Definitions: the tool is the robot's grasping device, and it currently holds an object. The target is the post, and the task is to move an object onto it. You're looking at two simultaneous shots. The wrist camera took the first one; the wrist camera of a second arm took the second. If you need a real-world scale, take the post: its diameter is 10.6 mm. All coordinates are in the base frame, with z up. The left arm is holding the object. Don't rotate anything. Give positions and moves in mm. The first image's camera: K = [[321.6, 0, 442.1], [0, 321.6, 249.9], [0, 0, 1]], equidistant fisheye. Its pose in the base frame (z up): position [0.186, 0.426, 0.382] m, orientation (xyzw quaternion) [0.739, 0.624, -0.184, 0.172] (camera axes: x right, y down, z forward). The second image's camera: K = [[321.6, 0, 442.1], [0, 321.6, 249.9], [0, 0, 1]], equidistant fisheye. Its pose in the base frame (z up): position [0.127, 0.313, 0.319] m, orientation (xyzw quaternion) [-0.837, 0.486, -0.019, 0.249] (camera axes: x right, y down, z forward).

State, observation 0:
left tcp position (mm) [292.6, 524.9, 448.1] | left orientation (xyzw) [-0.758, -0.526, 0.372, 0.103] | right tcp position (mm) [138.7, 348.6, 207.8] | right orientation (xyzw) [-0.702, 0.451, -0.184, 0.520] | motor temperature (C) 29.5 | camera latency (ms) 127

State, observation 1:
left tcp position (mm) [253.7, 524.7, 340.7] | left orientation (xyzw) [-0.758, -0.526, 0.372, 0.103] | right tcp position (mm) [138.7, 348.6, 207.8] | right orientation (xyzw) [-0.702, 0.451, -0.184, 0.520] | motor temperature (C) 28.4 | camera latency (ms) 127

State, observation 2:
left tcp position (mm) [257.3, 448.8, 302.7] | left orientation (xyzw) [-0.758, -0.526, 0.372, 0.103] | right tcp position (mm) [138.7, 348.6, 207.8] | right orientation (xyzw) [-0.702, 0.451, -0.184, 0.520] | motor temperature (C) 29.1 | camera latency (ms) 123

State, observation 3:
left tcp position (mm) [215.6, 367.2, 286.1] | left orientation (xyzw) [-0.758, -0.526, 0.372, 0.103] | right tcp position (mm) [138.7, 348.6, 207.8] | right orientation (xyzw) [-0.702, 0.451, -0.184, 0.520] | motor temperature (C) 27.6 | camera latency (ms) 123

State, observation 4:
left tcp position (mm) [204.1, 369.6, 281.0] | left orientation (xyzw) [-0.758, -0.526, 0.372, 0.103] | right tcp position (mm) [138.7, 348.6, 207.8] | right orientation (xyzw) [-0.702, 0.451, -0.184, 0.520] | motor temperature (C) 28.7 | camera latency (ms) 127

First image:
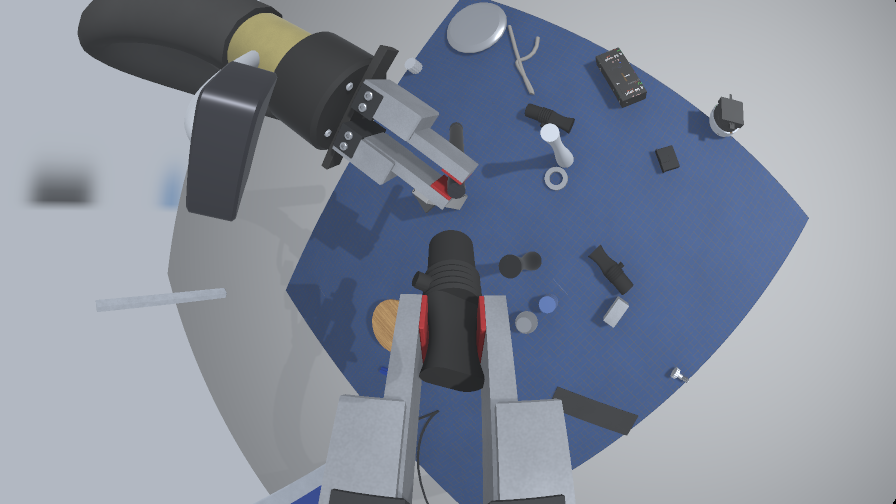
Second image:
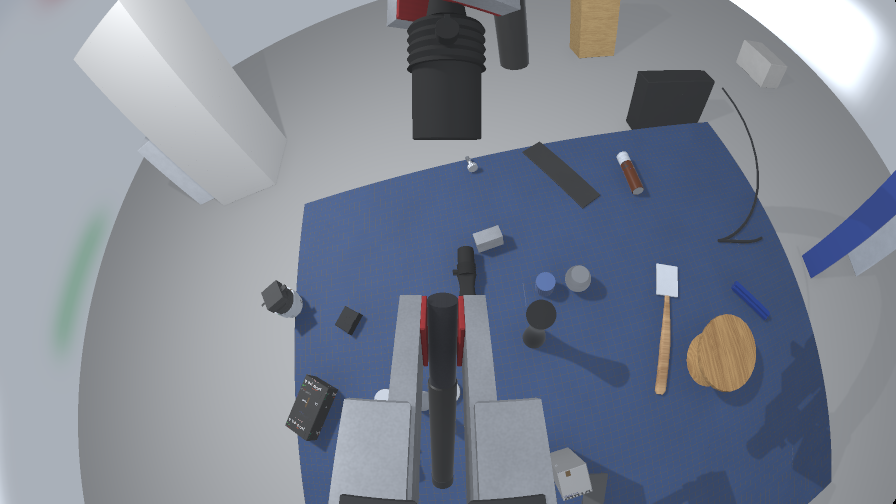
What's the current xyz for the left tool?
[204.1, 369.6, 281.0]

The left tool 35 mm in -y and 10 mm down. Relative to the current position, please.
[0.0, -35.0, -10.0]

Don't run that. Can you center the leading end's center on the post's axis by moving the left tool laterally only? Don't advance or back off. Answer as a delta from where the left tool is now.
[0.4, 2.0, -1.0]
